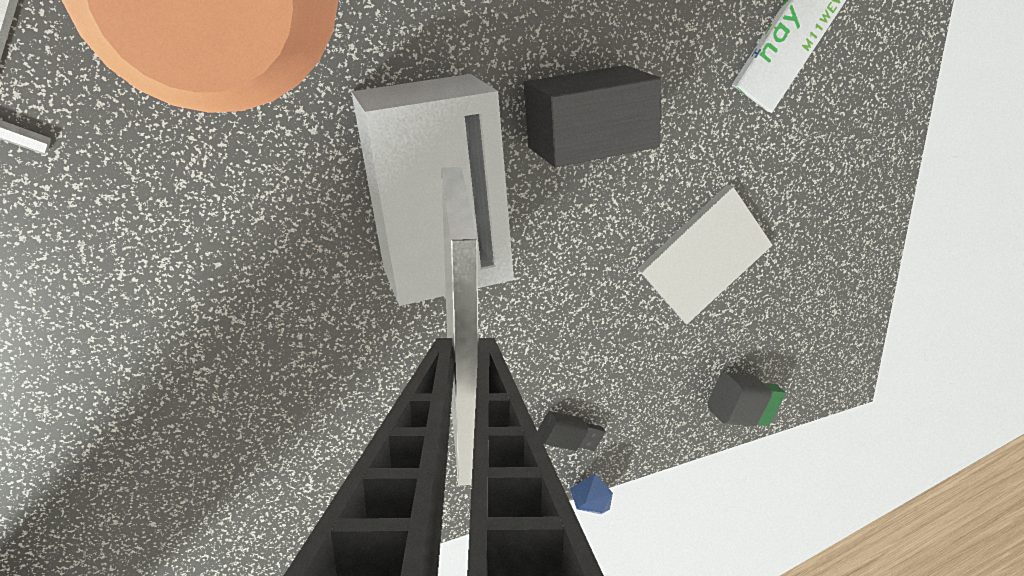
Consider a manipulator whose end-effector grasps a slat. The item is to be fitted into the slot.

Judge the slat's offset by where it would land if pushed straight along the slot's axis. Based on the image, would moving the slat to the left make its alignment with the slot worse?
Yes
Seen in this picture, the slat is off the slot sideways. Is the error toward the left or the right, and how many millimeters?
Toward the left, 27 mm
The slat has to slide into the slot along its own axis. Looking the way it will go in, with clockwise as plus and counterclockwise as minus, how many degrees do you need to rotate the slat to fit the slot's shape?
-5°
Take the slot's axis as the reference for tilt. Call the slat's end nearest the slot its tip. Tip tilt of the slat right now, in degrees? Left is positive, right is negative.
-11°
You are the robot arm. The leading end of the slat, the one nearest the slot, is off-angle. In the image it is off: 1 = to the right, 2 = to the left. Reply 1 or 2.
1
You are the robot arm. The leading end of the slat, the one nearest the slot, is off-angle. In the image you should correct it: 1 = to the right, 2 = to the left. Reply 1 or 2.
2
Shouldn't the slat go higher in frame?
No
